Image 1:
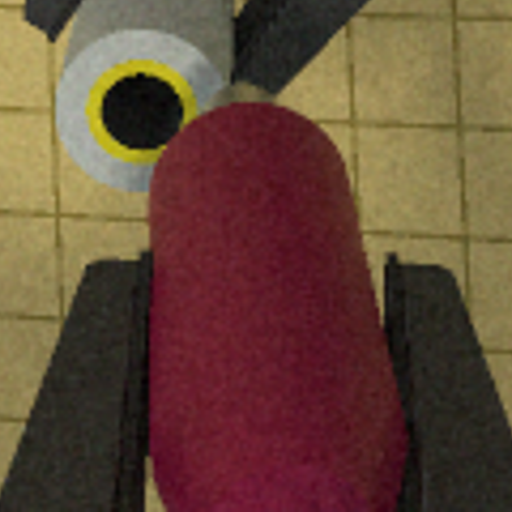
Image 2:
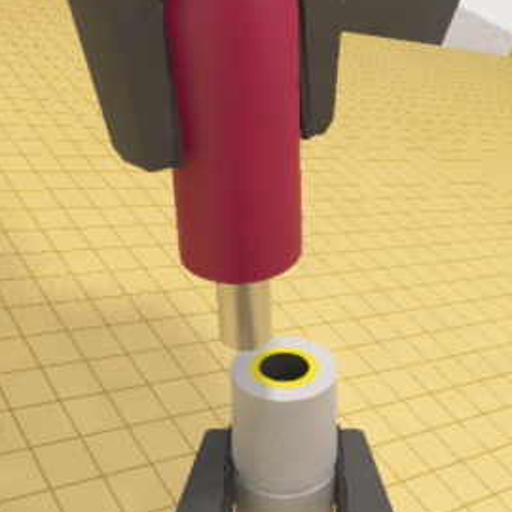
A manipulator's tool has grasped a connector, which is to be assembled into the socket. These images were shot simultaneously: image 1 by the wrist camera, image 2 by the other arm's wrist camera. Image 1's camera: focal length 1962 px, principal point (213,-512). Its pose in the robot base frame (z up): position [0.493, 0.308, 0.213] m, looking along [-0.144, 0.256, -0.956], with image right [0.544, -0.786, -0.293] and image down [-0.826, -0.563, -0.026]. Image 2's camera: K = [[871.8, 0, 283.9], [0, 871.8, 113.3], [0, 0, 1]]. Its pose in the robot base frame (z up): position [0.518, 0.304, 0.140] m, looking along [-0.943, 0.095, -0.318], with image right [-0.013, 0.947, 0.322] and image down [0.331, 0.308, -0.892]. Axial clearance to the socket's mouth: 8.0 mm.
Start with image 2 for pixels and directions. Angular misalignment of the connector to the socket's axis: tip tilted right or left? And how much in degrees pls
2 degrees right
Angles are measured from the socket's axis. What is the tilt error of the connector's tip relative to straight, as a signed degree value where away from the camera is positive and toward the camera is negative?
+5°
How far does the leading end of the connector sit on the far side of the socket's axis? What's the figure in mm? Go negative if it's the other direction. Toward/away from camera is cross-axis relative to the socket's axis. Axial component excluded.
-6.8
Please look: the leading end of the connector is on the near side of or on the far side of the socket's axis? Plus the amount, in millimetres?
6.8 mm to the near side
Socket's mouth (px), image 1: (141,111)
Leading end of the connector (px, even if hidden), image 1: (240,118)
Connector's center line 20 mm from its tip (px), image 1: (258,276)
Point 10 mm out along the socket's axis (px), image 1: (131,186)
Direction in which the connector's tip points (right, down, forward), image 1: [-0.04, -0.11, 0.99]
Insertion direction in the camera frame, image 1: [0.03, -0.17, 0.99]
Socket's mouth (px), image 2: (284,367)
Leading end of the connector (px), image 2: (246,340)
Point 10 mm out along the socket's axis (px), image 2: (284,289)
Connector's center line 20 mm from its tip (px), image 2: (236,166)
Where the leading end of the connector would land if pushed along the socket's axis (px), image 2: (247,405)
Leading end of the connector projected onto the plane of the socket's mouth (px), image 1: (242,62)
